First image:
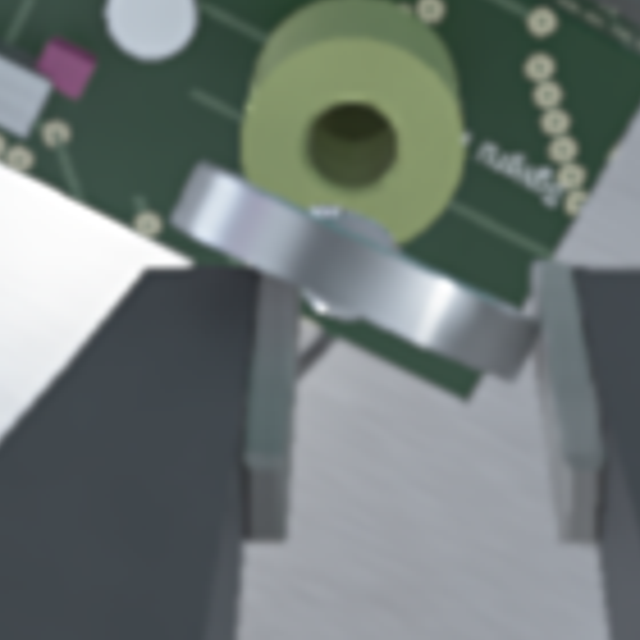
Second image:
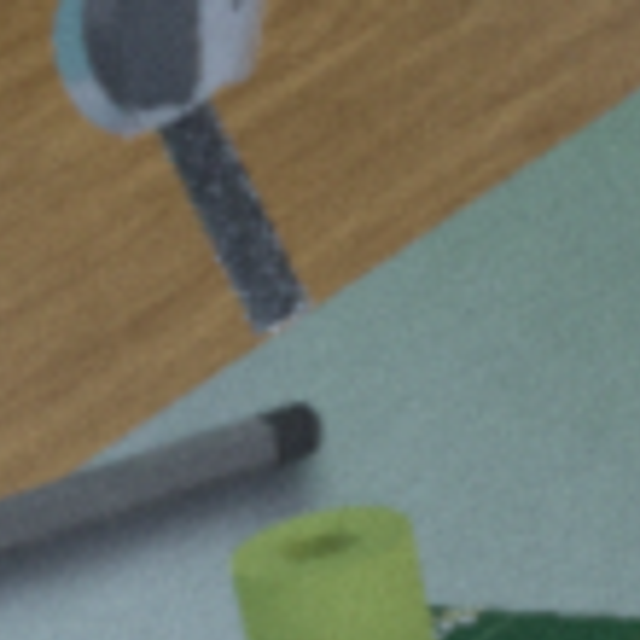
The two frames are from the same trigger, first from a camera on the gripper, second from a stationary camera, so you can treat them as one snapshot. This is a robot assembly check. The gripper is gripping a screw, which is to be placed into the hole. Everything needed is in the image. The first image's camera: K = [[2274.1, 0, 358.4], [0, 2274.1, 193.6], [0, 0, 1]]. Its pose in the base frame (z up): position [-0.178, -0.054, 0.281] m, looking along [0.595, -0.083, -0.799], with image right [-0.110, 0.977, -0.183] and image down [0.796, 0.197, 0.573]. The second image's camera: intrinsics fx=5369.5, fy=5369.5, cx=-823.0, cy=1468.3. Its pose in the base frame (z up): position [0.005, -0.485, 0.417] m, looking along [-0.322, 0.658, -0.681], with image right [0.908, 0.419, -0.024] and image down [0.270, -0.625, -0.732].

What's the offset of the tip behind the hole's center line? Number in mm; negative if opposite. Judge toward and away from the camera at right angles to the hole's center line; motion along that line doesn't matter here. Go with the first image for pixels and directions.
1.3
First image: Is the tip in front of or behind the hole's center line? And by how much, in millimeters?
behind, 1.3 mm
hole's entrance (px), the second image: [319, 542]
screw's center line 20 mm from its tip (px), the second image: [184, 116]
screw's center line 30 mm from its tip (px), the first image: [361, 274]
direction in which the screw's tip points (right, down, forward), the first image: [-0.08, -0.02, 1.00]
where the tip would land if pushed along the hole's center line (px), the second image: [330, 546]
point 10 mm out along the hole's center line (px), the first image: [351, 184]
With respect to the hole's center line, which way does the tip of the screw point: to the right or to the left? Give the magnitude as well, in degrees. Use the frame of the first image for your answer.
left, 4°
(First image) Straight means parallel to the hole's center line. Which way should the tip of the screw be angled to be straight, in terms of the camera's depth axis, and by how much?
Toward the camera, 16°
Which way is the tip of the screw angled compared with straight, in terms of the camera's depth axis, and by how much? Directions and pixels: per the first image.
Away from the camera, 16°
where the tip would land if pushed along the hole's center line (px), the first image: [332, 162]
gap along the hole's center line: 21.6 mm
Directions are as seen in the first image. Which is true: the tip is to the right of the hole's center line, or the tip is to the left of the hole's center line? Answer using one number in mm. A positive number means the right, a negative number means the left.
-1.4
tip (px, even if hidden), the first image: [326, 250]
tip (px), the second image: [283, 319]
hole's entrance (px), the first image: [352, 147]
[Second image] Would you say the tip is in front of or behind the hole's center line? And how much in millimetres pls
in front, 1.7 mm
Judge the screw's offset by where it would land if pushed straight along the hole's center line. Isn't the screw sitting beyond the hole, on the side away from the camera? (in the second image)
No
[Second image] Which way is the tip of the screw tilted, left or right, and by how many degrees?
Right, 14 degrees
